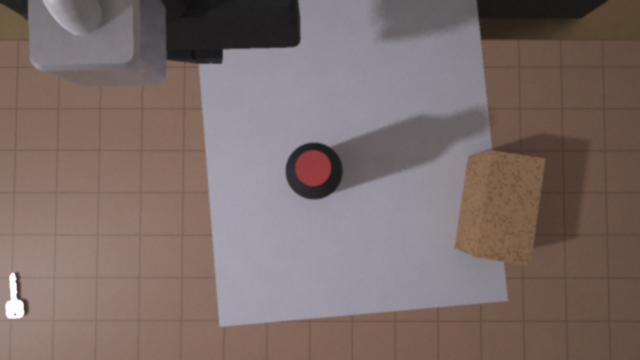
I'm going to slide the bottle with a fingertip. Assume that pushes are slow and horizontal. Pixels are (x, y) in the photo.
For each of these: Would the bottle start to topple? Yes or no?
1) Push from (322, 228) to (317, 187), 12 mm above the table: No
